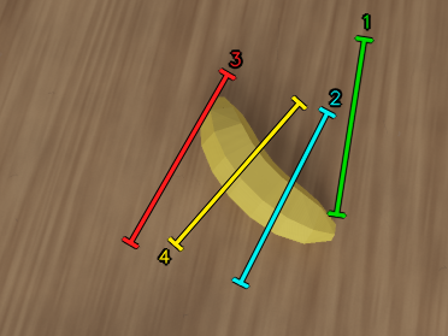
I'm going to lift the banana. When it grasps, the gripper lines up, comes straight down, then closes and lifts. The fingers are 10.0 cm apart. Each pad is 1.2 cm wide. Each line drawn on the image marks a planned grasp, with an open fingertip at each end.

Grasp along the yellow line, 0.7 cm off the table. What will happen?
It's held firmly, and lifts cleanly.
